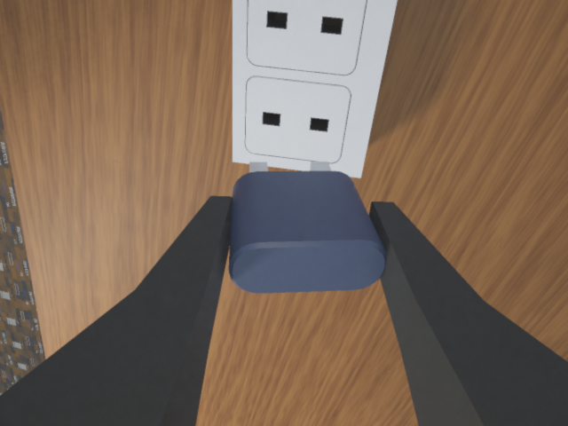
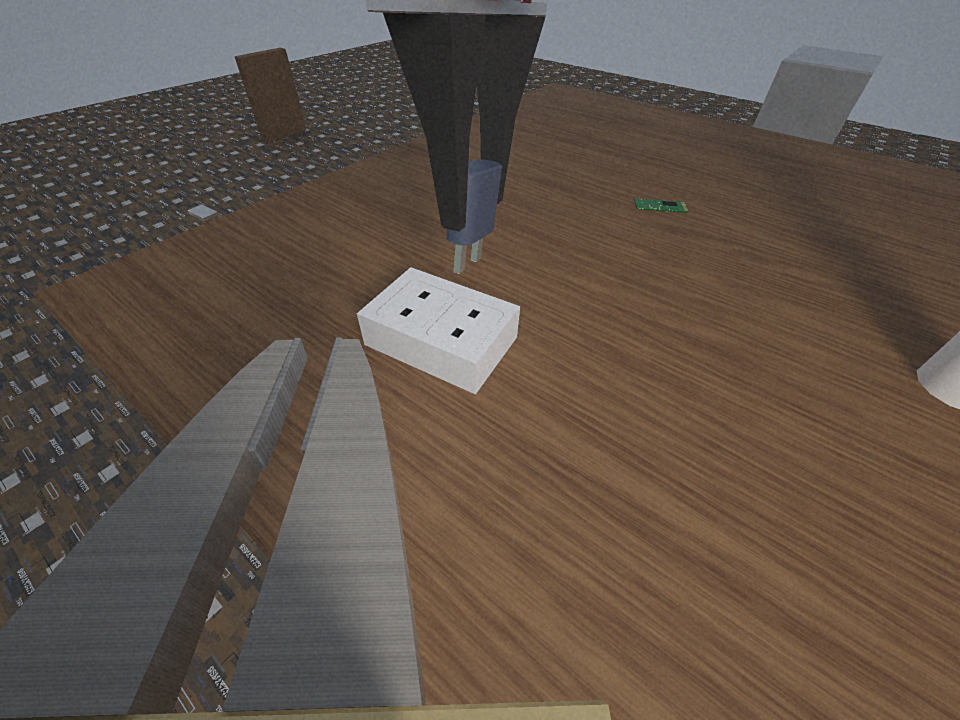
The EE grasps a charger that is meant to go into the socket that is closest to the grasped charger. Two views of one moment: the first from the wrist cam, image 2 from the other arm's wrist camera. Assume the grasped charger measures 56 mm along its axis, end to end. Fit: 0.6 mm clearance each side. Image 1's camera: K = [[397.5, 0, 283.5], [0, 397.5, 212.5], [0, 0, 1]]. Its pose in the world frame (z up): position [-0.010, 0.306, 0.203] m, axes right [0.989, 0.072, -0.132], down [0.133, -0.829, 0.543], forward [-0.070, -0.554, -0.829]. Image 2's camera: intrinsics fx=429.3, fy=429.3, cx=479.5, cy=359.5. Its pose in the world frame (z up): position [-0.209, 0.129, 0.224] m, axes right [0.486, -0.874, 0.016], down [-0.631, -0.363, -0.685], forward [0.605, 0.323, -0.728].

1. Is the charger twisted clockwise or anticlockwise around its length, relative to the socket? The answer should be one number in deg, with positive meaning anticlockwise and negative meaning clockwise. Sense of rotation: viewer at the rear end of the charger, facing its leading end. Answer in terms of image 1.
2
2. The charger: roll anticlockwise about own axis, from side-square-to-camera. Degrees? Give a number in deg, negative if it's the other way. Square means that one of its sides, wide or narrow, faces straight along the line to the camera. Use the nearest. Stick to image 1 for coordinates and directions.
-12
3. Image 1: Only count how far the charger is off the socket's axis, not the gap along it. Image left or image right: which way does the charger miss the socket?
Image right
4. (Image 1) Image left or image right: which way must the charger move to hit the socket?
Image left
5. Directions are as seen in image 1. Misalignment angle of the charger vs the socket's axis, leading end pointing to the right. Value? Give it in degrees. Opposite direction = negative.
-12
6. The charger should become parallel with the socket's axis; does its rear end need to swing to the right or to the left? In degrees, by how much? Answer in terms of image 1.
left, 12 degrees
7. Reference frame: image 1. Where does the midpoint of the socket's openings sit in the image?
[295, 121]
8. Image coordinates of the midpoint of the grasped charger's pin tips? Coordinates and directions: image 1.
[288, 166]
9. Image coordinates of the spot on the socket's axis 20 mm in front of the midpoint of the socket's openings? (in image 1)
[289, 139]
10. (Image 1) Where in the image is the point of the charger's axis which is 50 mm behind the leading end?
[306, 253]
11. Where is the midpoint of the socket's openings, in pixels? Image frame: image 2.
[465, 323]
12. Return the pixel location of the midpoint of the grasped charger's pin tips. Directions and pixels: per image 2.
[467, 265]
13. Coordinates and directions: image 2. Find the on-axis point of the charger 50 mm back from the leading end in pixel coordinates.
[476, 178]
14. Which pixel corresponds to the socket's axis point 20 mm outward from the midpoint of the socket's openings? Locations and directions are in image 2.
[465, 299]
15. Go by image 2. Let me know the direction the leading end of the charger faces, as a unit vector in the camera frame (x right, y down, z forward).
[-0.11, 0.81, 0.58]
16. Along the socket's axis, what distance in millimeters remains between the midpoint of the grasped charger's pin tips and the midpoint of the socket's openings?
44.3 mm
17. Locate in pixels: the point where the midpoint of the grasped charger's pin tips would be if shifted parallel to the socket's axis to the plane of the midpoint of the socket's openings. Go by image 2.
[467, 320]
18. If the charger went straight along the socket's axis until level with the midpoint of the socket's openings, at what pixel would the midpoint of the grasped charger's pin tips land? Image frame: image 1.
[300, 122]
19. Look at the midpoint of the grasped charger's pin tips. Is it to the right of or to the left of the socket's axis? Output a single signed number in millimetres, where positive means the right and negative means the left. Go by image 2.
1.3
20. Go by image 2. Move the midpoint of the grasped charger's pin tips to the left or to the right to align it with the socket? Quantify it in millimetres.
left, 1.3 mm
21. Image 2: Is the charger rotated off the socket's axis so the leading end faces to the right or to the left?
left
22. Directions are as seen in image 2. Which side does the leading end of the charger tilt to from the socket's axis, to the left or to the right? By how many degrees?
left, 6 degrees
